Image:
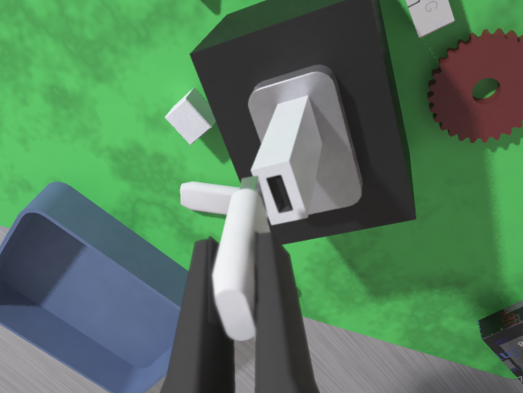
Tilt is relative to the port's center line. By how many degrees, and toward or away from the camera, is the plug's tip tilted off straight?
3 degrees, away from the camera.
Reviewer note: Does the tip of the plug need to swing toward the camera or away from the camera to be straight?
The tip needs to swing 3° toward the camera.
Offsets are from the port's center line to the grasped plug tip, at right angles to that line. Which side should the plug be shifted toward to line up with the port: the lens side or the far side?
the far side
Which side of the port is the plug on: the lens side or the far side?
the lens side
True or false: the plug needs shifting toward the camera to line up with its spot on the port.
False
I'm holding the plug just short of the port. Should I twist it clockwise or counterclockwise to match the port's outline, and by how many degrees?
Counterclockwise, 6 degrees.
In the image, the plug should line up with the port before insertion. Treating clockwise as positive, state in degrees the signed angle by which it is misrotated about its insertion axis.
+6°
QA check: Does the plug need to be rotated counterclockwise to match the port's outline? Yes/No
Yes
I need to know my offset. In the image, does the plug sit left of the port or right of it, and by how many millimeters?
Left of it, 6.4 mm
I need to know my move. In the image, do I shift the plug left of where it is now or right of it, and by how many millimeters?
Right of it, 6.4 mm
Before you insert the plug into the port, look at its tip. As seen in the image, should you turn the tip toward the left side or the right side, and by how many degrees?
The right side, 5 degrees
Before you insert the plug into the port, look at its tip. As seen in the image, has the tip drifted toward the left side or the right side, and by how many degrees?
The left side, 5 degrees
